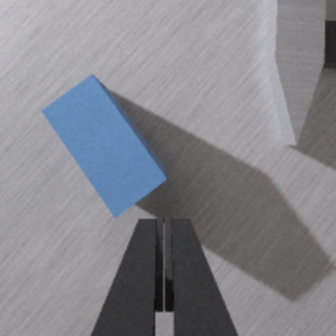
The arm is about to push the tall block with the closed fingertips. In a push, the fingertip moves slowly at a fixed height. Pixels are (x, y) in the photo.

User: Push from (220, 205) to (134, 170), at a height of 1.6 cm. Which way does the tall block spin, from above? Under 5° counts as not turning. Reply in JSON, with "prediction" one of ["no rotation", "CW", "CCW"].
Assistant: {"prediction": "CW"}
